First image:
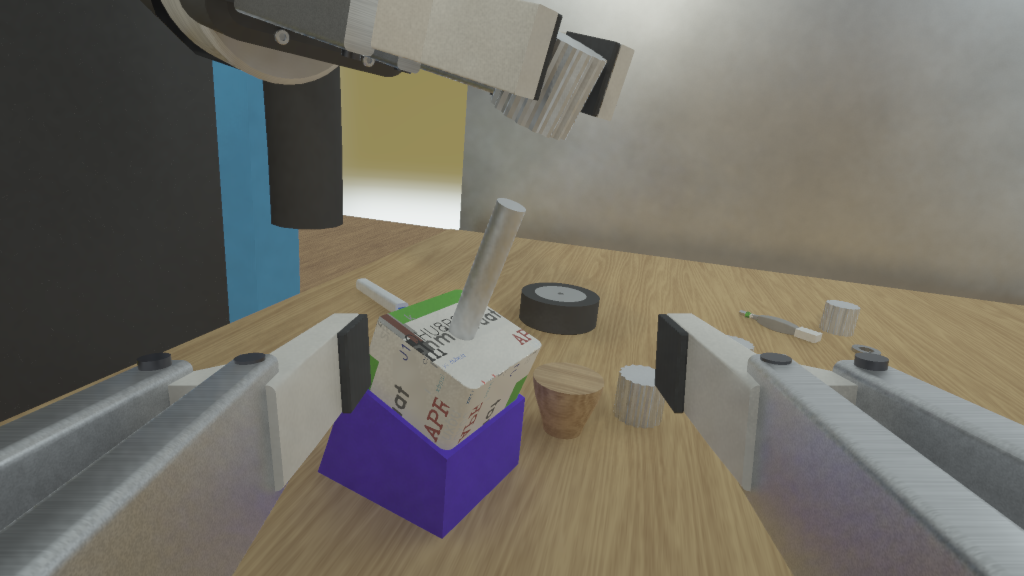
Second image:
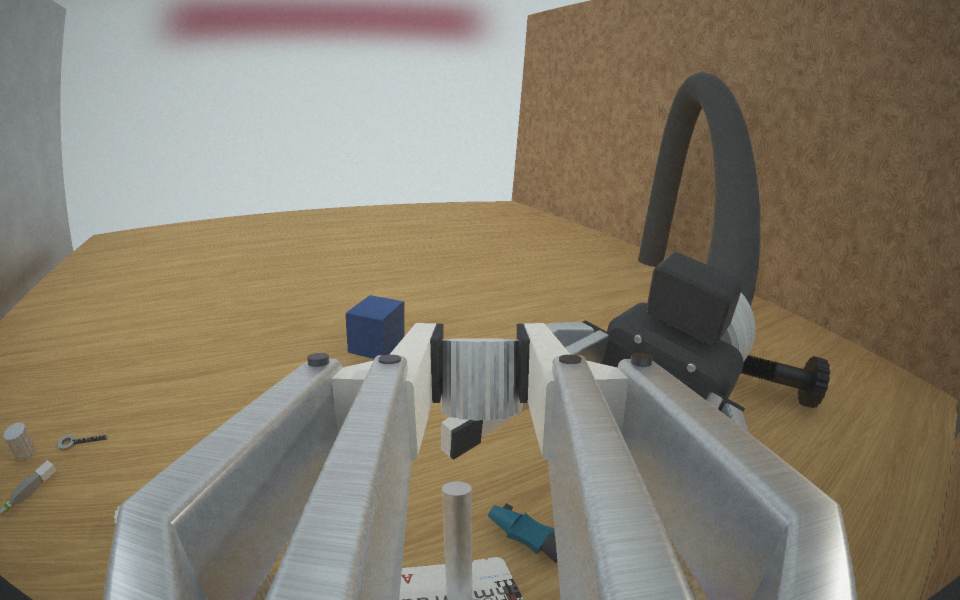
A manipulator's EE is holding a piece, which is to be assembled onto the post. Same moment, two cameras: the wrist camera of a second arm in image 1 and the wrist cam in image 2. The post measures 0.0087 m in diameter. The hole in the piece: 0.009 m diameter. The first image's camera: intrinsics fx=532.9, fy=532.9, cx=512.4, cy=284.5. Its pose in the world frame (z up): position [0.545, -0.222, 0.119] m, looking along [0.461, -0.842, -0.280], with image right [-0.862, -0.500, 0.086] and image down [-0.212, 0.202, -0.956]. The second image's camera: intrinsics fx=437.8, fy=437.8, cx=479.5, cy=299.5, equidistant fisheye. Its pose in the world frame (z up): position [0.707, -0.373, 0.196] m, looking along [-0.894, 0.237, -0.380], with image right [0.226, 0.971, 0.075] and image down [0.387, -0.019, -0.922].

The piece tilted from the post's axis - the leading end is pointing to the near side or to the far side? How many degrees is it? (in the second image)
near side, 7 deg
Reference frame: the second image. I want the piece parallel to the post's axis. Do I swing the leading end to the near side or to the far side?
far side
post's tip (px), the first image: (511, 204)
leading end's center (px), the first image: (528, 118)
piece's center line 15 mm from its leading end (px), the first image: (556, 60)
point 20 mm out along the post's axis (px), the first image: (538, 136)
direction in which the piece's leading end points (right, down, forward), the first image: [-0.43, 0.77, 0.48]
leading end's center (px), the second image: (479, 411)
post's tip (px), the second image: (456, 488)
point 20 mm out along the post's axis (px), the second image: (455, 426)
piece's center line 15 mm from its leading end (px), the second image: (479, 358)
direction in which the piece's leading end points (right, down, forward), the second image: [0.00, 1.00, -0.05]
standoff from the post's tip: 24.2 mm
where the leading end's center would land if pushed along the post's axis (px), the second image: (479, 487)
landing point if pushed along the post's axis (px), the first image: (496, 204)
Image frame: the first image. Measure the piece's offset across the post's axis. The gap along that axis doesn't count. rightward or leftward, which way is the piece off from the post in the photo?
leftward
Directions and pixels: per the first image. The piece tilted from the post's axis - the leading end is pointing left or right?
left
